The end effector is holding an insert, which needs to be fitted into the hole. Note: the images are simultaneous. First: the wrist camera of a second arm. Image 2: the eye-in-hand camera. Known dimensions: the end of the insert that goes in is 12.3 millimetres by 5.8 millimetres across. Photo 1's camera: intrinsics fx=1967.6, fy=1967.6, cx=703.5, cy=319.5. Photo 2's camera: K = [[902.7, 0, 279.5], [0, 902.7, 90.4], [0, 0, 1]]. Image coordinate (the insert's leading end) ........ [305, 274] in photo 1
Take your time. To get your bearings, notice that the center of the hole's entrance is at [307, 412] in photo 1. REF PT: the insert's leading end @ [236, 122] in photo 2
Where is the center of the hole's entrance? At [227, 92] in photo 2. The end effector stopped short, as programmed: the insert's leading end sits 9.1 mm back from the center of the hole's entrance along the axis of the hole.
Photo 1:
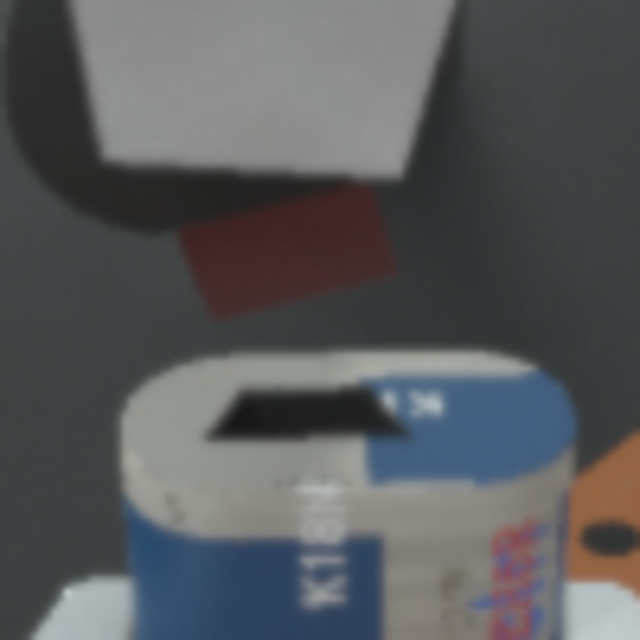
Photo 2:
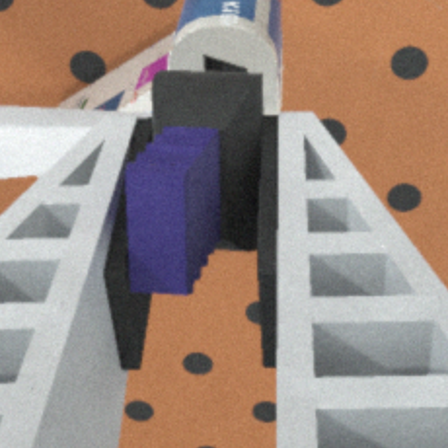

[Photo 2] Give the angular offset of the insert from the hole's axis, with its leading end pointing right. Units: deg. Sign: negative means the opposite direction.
9
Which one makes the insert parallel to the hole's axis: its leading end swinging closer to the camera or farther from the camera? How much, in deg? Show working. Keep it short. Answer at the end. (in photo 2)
Leading end at [236, 122]
30 mm back along its center line: [187, 192]
If it were straight, that would be at [219, 253]
The difference has a component of 49.0 px closer to the camera
At about 6.55 px/mm, that's 49.0 / 6.55 = 7.5 mm
Its back end leans asin(7.5 / 30) = 14° that way, so its leading end points farther from the camera
Final answer: 14° closer
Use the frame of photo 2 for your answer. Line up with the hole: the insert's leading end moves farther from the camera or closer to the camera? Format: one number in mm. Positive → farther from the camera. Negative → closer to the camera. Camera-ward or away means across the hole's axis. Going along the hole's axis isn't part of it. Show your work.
Photo 2: leading end at [236, 122], hole at [227, 92]
Photo 1: leading end at [305, 274], hole at [307, 412]
Let g be the gap along the axis, d the offset away from photo 2's camera, and s the offset to the right in photo 2
s ≈ 2.1 mm
In photo 2 it looks 4.3 mm out along the axis: 0.51 g + 0.86 d - 0.01 s = 4.3
In photo 1 it looks 8.9 mm out along the axis: 0.85 g - 0.09 d + 0.51 s = 8.9
Solving: g = 9.2 mm, d = -0.4 mm
Final answer: 0.4
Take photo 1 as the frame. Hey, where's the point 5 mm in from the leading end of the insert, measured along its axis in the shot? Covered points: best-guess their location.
[282, 211]
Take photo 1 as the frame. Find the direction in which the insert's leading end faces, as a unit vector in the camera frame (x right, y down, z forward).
[0.17, 0.78, 0.61]
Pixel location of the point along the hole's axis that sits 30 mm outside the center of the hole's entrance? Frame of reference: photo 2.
[208, 207]
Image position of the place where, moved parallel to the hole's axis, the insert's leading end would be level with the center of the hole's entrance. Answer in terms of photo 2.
[240, 92]
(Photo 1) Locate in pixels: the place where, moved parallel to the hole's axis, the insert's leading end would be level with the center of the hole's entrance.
[307, 395]
